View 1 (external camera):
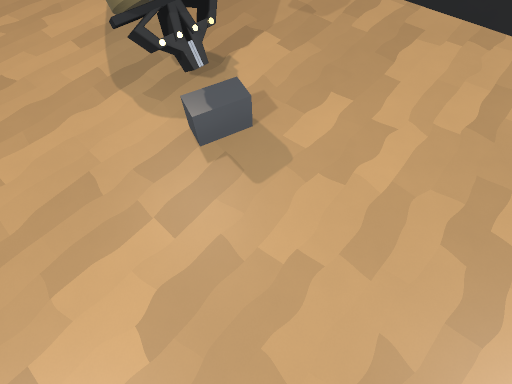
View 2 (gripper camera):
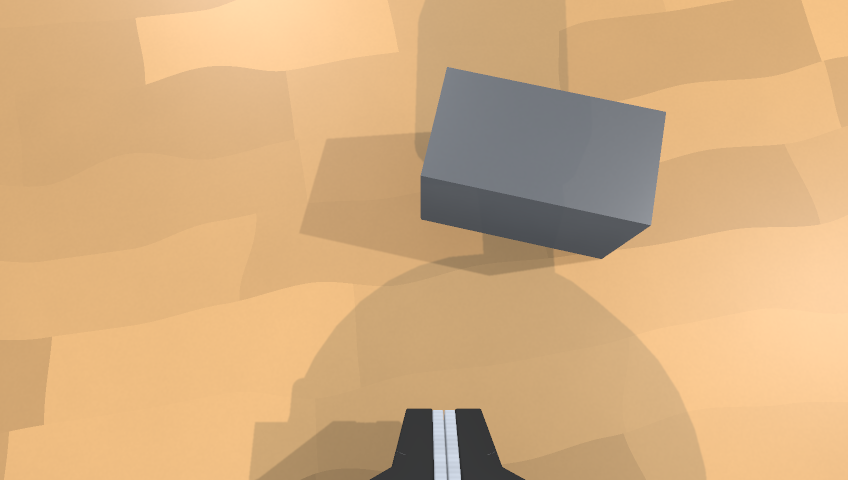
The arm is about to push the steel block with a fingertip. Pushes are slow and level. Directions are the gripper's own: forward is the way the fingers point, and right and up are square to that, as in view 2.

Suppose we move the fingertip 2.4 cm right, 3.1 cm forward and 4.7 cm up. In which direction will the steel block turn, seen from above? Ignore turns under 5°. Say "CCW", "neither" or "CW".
CCW
